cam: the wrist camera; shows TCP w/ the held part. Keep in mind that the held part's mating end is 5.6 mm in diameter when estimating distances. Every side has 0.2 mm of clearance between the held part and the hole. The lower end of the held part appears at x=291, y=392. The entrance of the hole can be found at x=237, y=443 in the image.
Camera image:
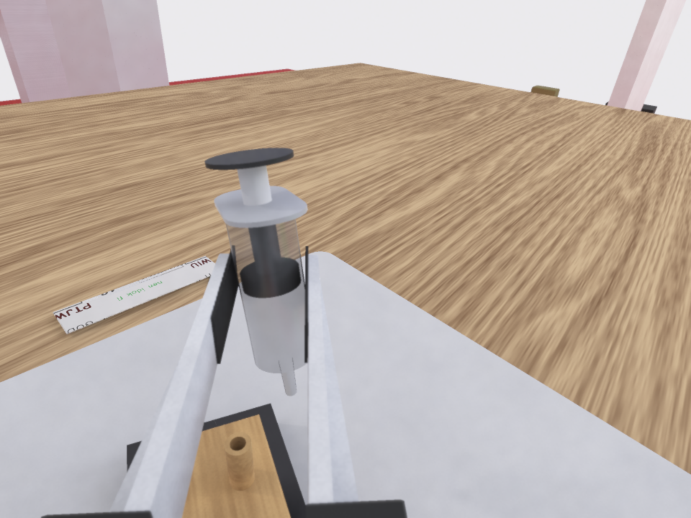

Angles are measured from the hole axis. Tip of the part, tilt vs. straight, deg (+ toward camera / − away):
10°
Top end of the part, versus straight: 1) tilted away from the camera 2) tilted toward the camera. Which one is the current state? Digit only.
1
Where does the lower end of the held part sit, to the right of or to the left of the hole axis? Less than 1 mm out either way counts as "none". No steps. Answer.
right
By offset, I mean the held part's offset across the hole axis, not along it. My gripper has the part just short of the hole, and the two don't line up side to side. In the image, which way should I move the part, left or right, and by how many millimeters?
Left, 21.7 mm
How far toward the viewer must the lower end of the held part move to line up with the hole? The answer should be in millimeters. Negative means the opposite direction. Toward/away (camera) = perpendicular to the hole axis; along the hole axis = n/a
11.0
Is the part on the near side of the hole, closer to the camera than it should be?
No
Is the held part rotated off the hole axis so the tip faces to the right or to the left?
right
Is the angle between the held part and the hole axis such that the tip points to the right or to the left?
right
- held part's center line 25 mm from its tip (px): x=282, y=339
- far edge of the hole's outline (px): x=237, y=436
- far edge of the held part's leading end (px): x=290, y=388
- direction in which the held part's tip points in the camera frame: [0.09, 0.92, 0.39]
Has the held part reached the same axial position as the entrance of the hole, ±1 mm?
no
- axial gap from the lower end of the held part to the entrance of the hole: 12.3 mm
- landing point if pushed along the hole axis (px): x=291, y=412
